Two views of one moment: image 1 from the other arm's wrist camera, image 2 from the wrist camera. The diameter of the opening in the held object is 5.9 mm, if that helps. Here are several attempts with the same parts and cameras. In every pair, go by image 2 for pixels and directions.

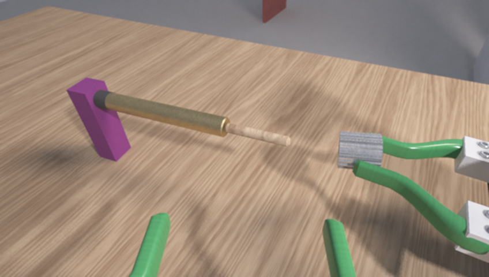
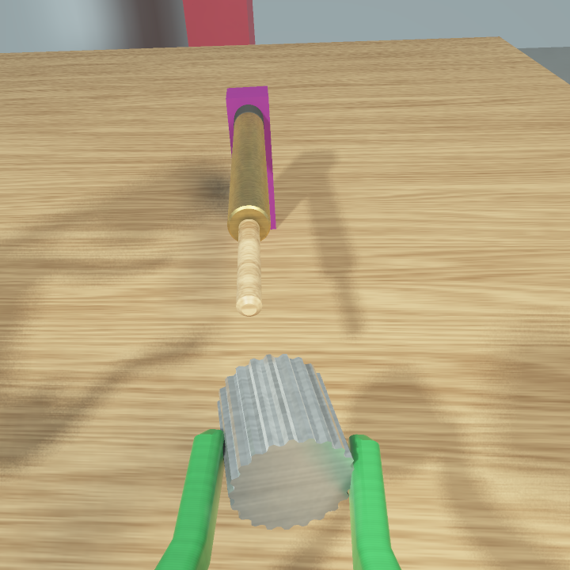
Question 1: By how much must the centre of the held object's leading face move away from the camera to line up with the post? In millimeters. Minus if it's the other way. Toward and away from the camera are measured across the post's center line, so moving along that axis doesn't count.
-0.8
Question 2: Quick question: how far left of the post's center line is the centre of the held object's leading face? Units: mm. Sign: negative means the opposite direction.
-3.9
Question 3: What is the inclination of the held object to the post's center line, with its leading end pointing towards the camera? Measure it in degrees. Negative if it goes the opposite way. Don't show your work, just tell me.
-4.1
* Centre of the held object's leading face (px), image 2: [271, 397]

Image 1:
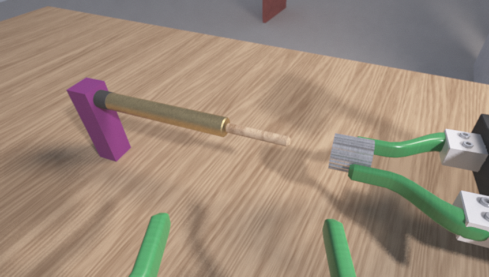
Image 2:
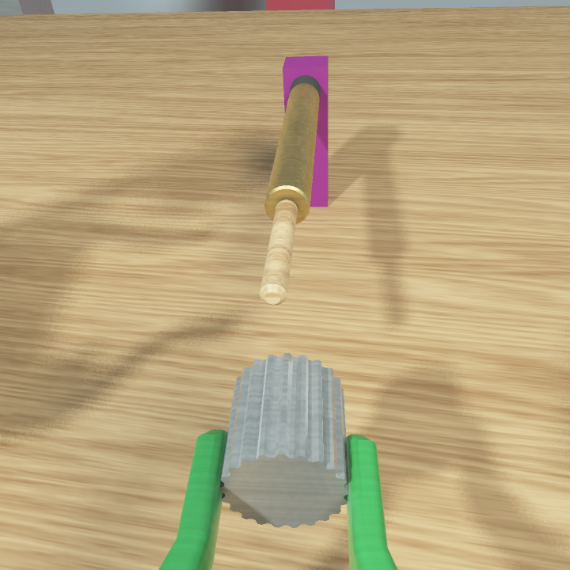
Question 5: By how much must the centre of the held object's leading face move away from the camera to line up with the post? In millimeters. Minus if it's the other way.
-3.0
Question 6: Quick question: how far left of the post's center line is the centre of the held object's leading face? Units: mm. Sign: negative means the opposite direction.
-5.3
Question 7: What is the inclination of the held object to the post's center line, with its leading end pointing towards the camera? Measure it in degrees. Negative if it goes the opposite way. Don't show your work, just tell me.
-0.4
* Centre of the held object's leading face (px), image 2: [288, 392]

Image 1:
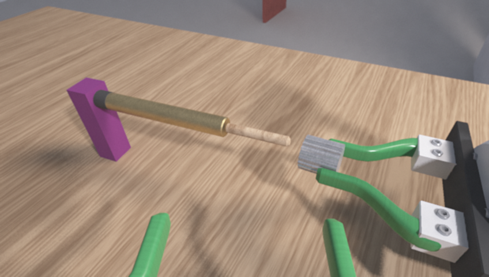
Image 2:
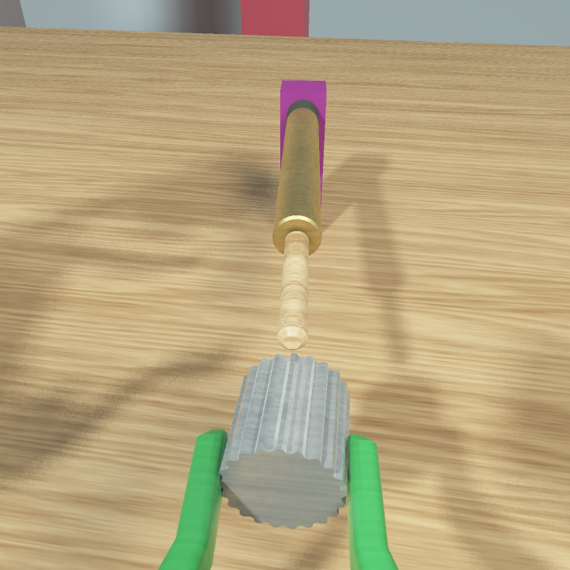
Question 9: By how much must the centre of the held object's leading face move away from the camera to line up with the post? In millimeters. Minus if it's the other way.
-5.3
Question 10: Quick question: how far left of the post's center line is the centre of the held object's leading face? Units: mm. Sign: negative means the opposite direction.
-0.9
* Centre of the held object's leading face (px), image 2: [295, 394]
